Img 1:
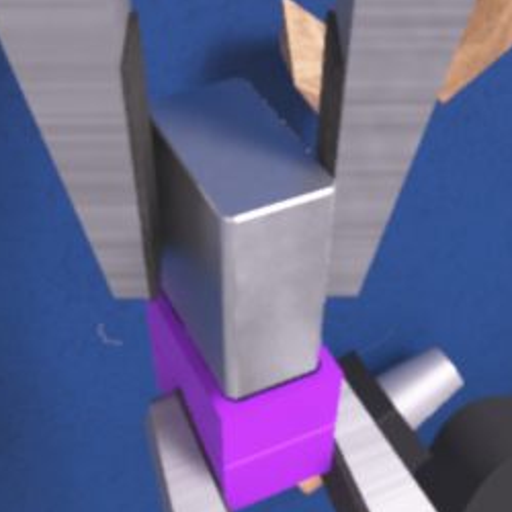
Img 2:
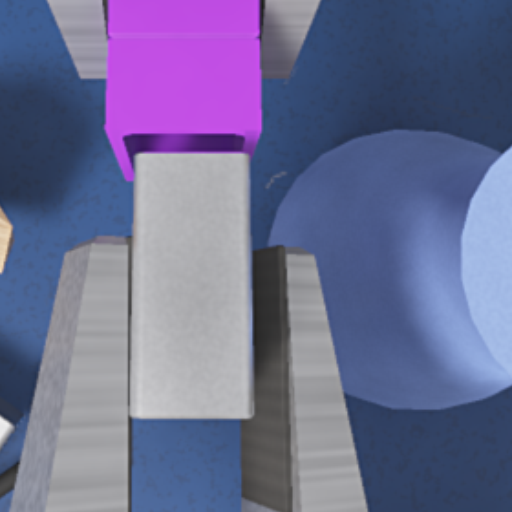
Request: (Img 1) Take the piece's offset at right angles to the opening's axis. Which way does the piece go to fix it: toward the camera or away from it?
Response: Away from the camera, 2.4 mm.
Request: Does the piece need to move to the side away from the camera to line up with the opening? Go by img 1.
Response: Yes
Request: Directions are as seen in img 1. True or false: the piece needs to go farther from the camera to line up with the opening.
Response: True
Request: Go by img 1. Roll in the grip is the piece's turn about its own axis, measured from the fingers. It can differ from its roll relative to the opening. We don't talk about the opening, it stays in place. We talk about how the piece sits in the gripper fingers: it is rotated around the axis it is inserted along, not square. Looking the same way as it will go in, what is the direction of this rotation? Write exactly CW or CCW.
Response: CCW
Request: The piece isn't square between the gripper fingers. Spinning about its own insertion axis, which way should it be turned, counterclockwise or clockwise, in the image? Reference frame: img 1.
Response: clockwise
